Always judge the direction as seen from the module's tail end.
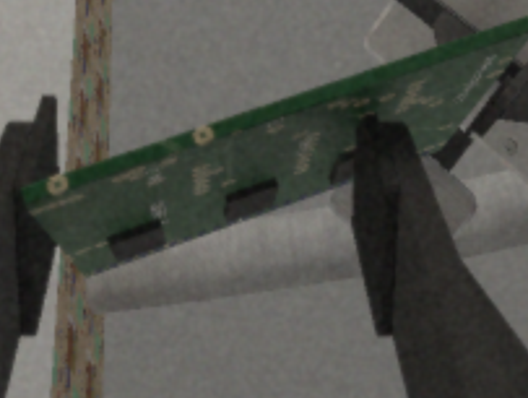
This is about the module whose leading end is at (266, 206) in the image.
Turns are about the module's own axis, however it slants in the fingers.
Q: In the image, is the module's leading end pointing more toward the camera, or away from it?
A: away
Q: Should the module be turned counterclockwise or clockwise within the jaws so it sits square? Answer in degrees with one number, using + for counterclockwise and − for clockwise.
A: -18
